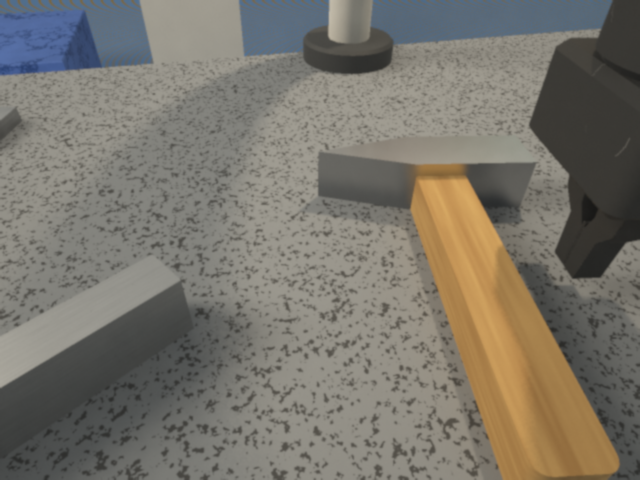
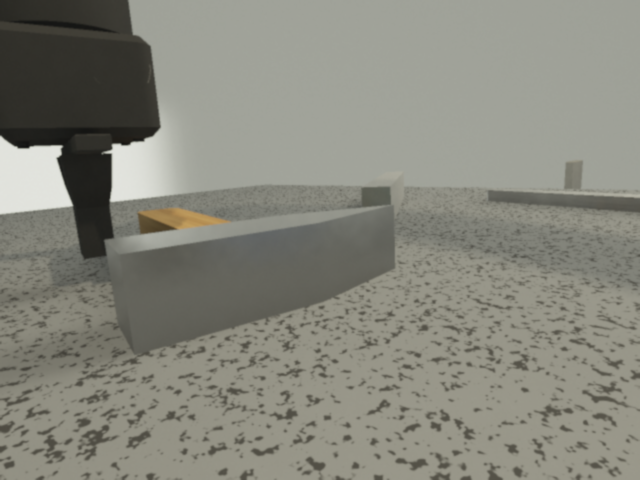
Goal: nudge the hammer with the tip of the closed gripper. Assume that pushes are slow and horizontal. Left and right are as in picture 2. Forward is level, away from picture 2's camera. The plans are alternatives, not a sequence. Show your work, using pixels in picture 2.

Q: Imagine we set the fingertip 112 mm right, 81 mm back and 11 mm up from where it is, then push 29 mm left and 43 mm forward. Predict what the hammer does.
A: Center of mass: [248, 262]
Path: [333, 260] to [255, 236]
Looking along the push, its line passes 2 mm right of the center of mass.
That leaves almost no lever to turn it.
Answer: It slides along with almost no turn.

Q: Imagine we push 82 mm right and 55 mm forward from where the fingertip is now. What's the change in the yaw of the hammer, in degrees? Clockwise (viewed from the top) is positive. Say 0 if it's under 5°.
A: Center of mass: [248, 262]
Path: [98, 253] to [278, 225]
Looking along the push, its line passes 73 mm left of the center of mass.
Pushing on the left turns it clockwise.
Answer: 44

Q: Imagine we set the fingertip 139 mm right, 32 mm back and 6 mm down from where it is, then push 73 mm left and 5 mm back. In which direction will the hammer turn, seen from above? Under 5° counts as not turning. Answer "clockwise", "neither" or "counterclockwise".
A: Center of mass: [248, 262]
Path: [397, 267] to [216, 280]
Looking along the push, its line passes 1 mm left of the center of mass.
The fingertip meets that side 44° from head-on, so it slides along it, and the force ends up right of the center of mass.
That turns it counterclockwise.
Answer: counterclockwise
